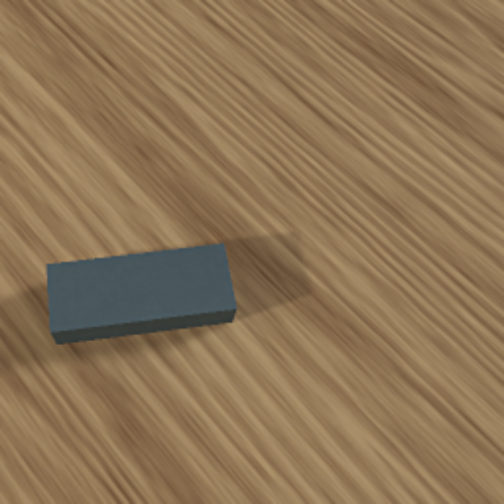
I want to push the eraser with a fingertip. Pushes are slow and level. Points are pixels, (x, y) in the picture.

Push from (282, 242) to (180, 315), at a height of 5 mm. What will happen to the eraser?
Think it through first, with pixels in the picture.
In the picture, it goes mostly left.
The center of mass is at (140, 293).
The push's line passes below the center of mass.
Pushing left, below the center of mass, turns it clockwise.
Answer: It slides, and turns clockwise by about 15° (seen from above).
